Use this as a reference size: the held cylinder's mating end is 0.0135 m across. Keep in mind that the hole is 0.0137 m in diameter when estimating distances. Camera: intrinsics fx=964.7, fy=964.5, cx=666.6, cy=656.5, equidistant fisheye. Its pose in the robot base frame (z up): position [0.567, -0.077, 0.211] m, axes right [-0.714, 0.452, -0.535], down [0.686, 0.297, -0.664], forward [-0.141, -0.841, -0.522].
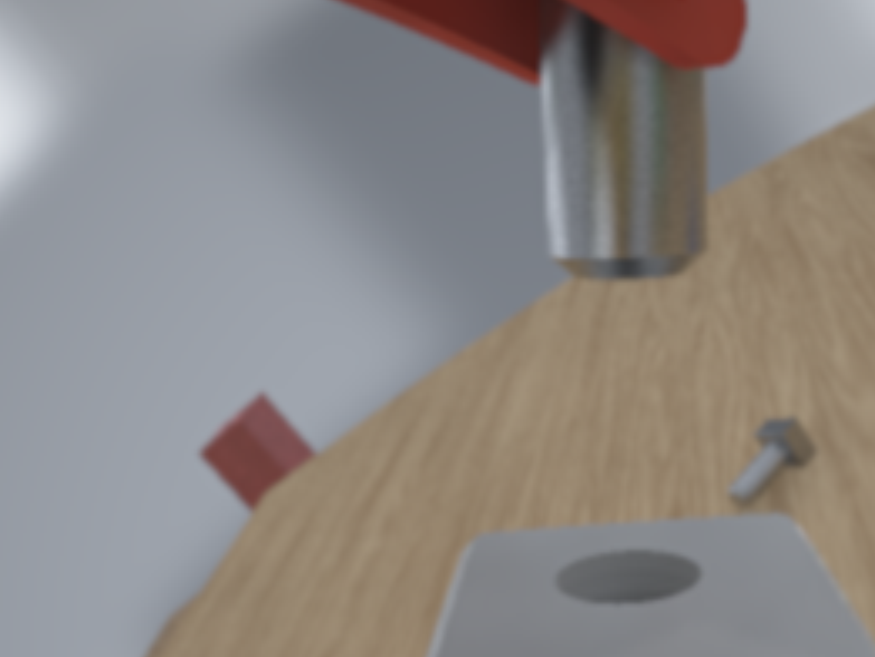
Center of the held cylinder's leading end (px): x=628, y=273
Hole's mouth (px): x=628, y=575
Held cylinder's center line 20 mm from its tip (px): x=623, y=43
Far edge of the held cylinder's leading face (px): x=628, y=268
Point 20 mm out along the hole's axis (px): x=615, y=360
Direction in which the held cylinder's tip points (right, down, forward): [0.02, 0.88, 0.48]
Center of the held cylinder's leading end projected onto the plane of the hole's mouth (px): x=644, y=573
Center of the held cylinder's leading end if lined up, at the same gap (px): x=610, y=274
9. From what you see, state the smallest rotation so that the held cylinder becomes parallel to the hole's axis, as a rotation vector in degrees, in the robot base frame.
[3, 0, 2]
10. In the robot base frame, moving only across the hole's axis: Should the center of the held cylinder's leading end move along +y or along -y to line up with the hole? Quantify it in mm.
0 mm
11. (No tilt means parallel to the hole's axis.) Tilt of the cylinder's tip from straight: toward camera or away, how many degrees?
Away, 3°
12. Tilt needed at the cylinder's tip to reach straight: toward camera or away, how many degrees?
Toward, 3°
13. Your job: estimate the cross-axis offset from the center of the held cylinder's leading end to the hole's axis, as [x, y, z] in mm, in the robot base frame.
[1.3, -0.4, 0.8]
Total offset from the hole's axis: 2 mm
